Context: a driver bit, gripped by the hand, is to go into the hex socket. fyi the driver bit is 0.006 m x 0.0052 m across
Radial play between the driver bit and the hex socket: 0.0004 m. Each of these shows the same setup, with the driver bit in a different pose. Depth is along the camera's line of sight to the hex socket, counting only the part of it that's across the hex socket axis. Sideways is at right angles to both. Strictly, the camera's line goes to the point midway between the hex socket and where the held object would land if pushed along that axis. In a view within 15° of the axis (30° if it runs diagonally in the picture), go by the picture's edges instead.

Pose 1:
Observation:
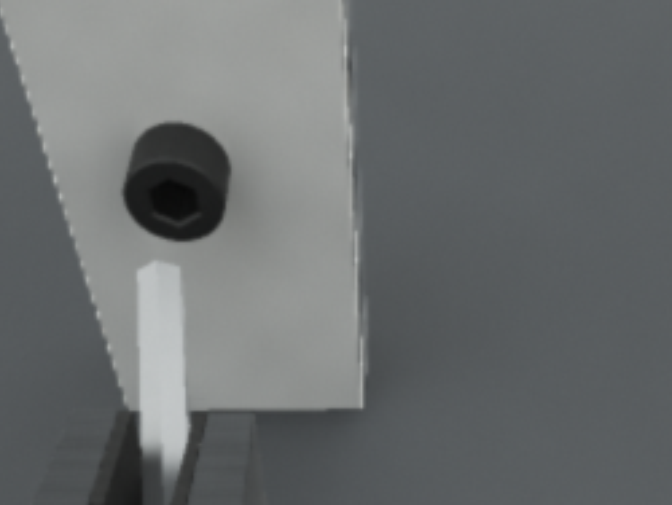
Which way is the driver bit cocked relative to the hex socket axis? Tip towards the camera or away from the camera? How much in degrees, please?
8° towards
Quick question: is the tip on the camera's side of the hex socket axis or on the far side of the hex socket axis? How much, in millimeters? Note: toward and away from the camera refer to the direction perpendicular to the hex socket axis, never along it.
3.3 mm to the far side
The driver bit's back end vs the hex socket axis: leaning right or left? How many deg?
10° right
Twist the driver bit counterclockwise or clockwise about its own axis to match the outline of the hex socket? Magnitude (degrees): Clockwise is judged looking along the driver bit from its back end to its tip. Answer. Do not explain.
1° counterclockwise
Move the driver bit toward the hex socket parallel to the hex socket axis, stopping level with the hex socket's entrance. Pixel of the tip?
(171, 223)

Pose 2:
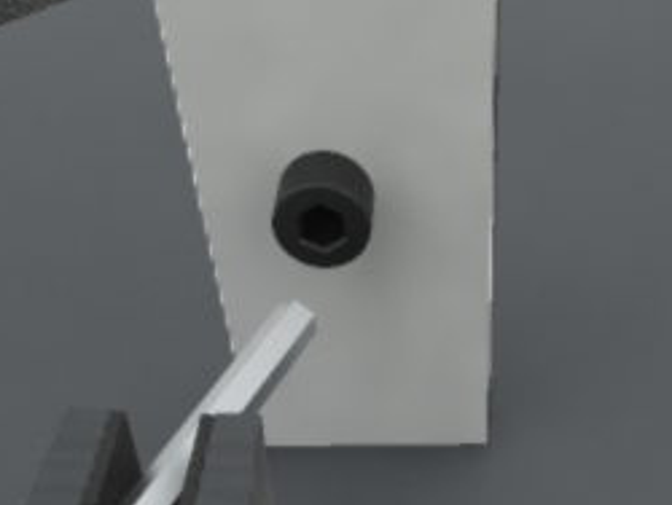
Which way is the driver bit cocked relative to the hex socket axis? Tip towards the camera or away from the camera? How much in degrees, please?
6° towards
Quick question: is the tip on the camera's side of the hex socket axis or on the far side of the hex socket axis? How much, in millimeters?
7.5 mm to the far side
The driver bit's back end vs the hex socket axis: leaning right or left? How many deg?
21° left
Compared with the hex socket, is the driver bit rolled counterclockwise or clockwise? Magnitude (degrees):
1° clockwise
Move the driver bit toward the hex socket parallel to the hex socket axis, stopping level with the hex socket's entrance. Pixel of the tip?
(306, 272)

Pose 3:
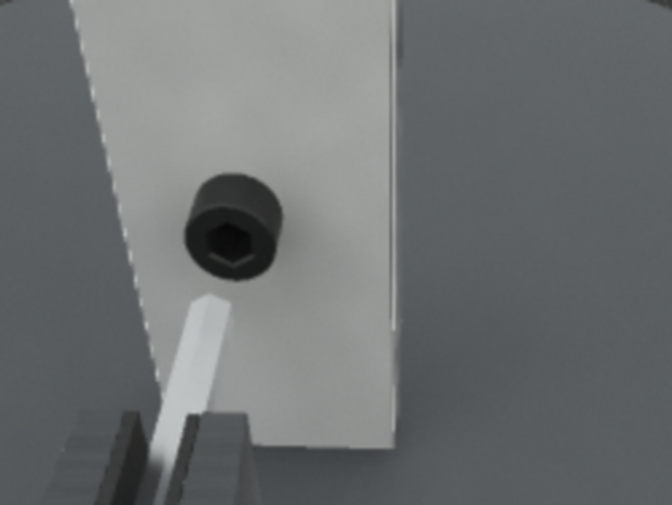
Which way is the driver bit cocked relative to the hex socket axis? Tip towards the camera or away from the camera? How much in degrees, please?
0°
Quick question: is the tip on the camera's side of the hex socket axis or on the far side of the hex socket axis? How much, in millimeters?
0.0 mm
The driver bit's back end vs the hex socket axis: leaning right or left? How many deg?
0°
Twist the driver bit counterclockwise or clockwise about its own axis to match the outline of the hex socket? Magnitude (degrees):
0°
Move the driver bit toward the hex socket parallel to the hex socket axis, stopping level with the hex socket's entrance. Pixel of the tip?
(230, 245)

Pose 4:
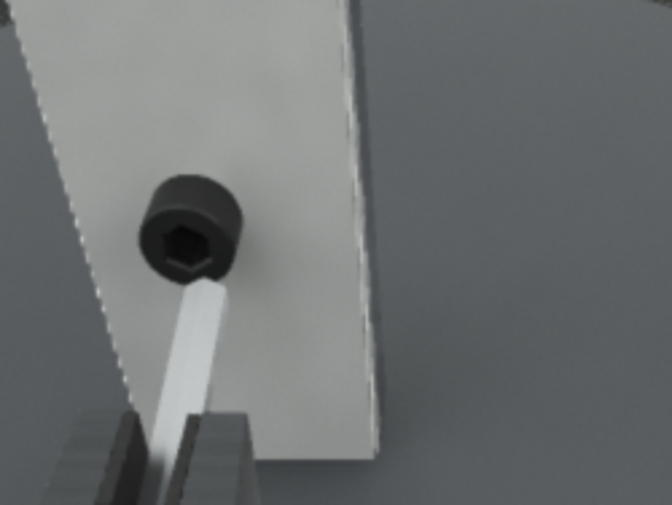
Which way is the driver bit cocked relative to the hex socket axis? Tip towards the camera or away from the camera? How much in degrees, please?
7° towards
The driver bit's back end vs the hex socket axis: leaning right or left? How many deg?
3° right
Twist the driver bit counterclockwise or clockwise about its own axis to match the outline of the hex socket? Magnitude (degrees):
3° counterclockwise
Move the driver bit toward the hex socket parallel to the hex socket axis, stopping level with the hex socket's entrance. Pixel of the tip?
(219, 250)

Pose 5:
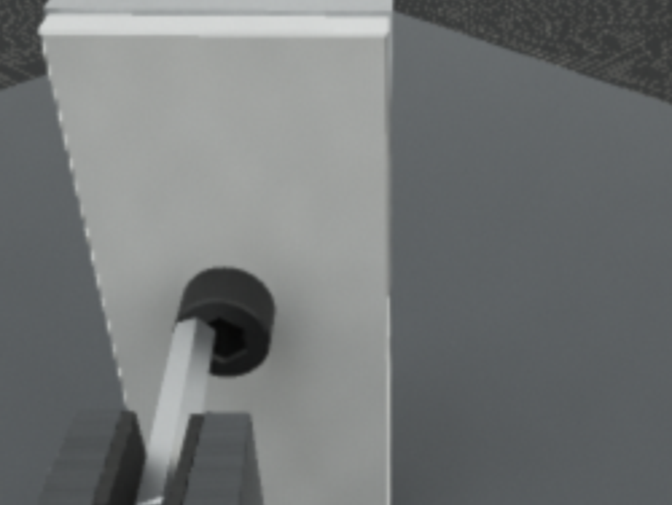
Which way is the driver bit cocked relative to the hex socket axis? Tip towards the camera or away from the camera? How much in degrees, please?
5° away
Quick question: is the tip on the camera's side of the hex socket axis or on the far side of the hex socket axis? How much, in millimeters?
0.1 mm to the camera's side
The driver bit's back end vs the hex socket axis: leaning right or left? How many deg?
1° right
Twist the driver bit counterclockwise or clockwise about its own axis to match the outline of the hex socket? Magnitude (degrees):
14° counterclockwise
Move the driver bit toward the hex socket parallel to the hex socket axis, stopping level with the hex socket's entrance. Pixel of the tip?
(195, 333)

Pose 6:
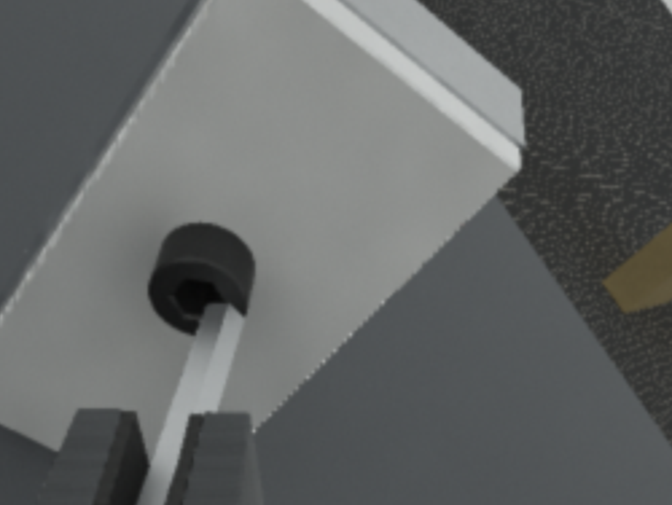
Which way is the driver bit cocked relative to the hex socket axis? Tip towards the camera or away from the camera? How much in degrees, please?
2° away
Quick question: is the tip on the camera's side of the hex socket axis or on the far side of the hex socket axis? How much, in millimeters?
1.4 mm to the far side
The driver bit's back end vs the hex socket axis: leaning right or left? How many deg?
3° left
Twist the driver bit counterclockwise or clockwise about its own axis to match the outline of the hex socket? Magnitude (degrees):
15° clockwise
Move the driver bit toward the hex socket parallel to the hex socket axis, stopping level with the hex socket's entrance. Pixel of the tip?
(223, 316)

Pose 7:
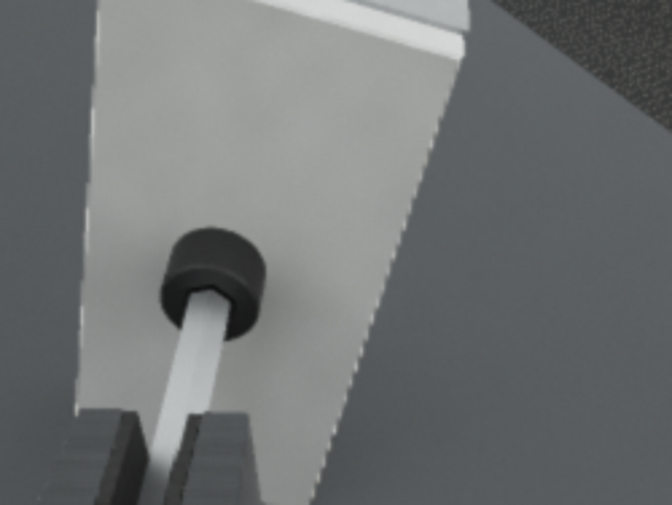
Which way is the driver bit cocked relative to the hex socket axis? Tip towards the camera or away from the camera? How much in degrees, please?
0°
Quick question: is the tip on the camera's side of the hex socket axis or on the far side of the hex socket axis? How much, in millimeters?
0.3 mm to the camera's side
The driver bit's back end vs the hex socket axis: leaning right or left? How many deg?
0°
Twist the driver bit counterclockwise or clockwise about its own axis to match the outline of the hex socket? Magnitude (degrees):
0°
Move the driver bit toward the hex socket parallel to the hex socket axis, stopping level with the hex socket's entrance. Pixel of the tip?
(209, 304)

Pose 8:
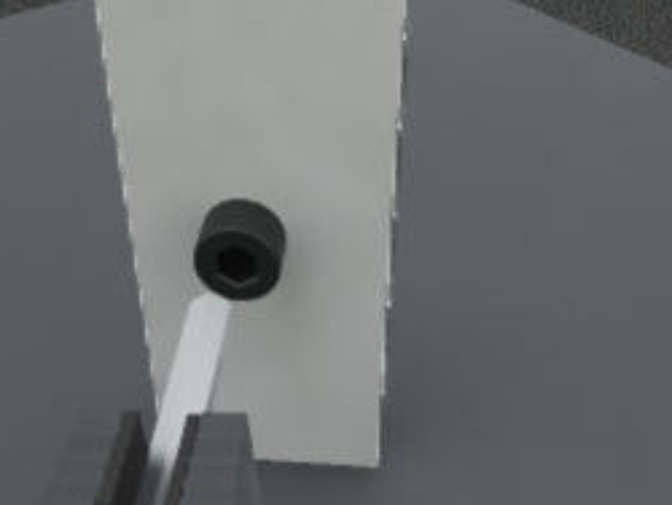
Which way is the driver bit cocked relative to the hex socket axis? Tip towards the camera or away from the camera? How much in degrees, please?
2° towards
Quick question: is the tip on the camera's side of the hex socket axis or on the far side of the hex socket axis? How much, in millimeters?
6.2 mm to the camera's side
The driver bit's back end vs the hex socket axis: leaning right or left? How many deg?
1° right
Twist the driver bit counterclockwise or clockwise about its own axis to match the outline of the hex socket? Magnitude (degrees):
3° clockwise
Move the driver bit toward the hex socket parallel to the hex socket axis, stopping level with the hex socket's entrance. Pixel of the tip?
(234, 229)
